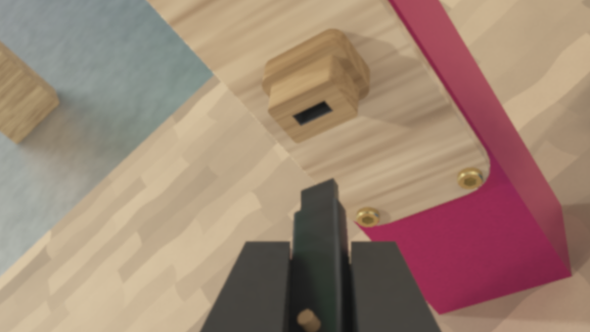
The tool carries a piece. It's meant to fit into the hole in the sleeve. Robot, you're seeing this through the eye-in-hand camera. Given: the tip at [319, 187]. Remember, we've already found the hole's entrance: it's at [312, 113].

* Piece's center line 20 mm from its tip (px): [320, 274]
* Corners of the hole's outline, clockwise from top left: [293, 116], [324, 101], [331, 110], [301, 125]
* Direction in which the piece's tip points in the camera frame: [-0.01, -0.76, 0.65]
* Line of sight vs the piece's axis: 42°
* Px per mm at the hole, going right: 5.2
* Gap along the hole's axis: 23.1 mm
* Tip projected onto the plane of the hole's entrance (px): [328, 98]
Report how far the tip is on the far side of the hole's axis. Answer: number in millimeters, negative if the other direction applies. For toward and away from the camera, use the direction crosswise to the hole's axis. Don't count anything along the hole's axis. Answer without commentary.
-4.2
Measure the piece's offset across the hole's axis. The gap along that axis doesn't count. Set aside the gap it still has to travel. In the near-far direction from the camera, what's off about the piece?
It's too near the camera.
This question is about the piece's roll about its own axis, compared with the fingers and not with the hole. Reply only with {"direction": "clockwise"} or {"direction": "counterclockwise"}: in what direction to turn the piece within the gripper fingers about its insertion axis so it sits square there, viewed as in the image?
{"direction": "clockwise"}
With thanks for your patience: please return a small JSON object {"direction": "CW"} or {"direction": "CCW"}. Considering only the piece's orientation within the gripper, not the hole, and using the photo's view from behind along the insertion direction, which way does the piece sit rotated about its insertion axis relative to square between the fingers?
{"direction": "CCW"}
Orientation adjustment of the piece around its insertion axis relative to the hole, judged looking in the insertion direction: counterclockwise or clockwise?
counterclockwise
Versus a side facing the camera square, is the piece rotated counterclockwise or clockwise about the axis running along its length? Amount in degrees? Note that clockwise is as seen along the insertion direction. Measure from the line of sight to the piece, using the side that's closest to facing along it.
27° counterclockwise
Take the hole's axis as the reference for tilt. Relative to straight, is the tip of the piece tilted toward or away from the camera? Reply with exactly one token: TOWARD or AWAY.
AWAY
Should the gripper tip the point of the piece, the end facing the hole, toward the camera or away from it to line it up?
Toward the camera
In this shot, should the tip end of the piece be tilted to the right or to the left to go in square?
It should be tilted to the right.
